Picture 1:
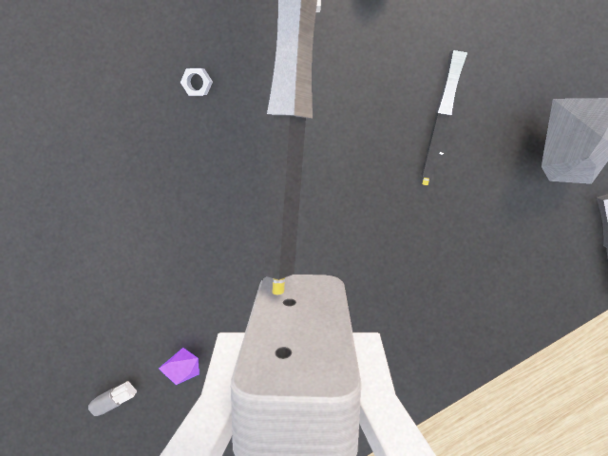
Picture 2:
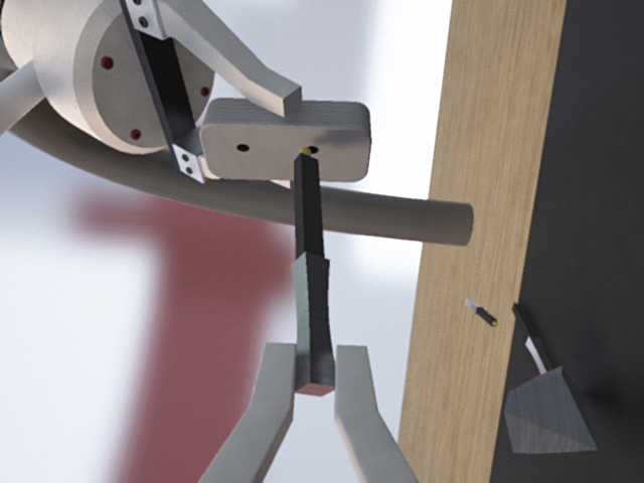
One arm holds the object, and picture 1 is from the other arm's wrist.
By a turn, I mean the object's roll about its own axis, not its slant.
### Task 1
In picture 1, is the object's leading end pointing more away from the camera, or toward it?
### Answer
Away

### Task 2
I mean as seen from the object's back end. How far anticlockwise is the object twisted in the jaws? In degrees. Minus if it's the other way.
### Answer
-32

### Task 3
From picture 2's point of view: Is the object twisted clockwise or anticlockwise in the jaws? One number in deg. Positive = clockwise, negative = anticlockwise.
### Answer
32

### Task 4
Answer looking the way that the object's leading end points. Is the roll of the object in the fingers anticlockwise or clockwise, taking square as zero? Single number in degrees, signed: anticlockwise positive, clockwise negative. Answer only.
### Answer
-32

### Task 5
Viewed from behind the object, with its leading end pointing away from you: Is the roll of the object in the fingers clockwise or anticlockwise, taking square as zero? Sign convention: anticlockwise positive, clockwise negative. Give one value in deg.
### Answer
-32
